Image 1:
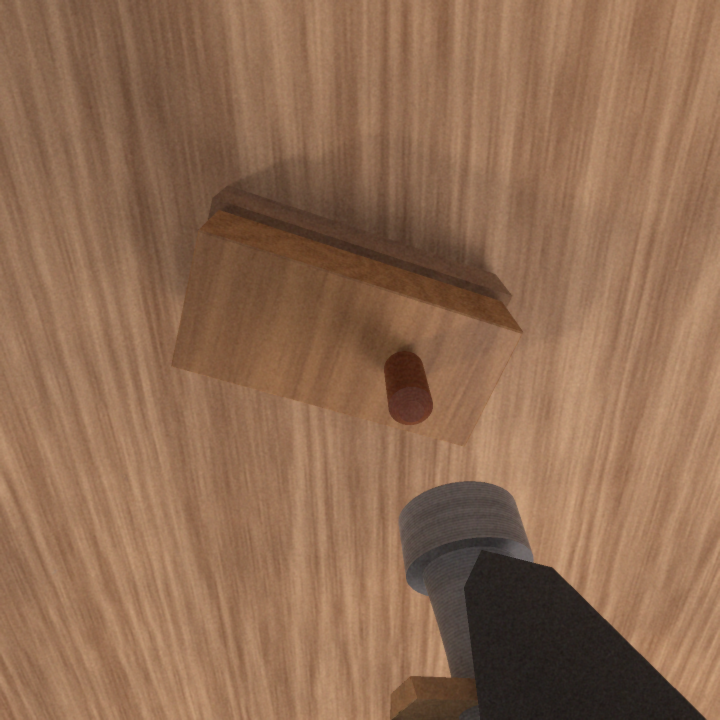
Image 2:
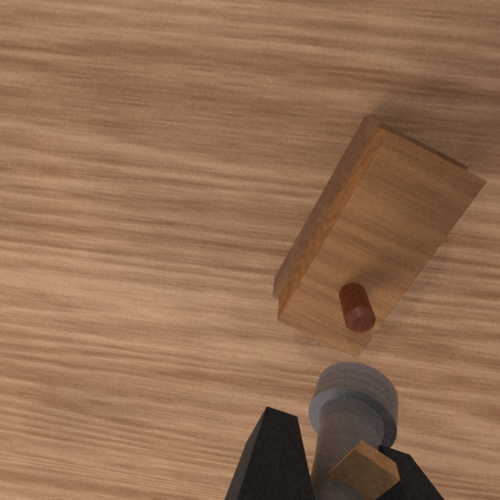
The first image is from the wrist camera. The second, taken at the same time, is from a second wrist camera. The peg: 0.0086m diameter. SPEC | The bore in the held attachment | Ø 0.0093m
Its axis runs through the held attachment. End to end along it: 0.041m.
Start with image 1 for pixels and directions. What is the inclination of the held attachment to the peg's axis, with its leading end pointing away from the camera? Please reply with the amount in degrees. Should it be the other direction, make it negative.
-16

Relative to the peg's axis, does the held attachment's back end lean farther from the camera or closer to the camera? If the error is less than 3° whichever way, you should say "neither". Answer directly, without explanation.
farther

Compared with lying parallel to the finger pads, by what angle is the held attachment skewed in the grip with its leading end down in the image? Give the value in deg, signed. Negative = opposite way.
-19

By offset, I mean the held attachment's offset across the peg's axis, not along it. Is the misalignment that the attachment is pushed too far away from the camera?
Yes

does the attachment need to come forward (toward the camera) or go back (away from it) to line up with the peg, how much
forward, 4.9 mm
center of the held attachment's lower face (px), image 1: (456, 514)
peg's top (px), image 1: (411, 411)
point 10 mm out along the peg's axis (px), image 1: (417, 443)
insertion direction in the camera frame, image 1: [-0.02, -0.45, 0.89]
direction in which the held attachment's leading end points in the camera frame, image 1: [-0.07, -0.67, 0.74]
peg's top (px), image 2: (361, 323)
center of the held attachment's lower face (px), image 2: (356, 393)
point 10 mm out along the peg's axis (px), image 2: (367, 345)
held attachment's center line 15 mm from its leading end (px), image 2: (346, 446)
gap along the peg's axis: 23.2 mm
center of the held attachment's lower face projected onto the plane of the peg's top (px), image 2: (343, 335)
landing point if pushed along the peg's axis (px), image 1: (435, 429)
